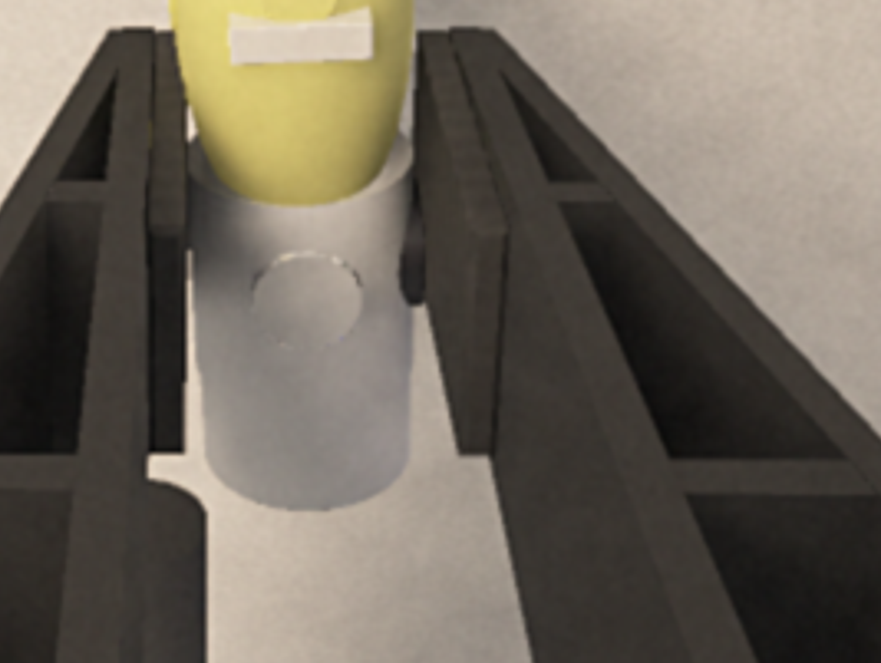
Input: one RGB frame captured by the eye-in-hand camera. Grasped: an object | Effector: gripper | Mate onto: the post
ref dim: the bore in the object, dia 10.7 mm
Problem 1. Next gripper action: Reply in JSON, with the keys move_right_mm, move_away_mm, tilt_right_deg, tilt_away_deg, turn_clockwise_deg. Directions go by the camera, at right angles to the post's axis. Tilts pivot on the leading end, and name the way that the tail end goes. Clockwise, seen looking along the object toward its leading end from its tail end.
{"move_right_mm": -12.7, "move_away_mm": -5.0, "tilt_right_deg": 3, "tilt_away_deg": 0, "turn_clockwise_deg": 0}
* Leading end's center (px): [306, 448]
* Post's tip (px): [141, 520]
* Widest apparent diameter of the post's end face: 133 px
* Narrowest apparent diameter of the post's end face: 87 px
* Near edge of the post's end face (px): [138, 565]
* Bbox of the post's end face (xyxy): [74, 478, 207, 564]
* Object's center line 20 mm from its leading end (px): [299, 221]
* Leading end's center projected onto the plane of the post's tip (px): [306, 481]
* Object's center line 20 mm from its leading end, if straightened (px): [312, 222]
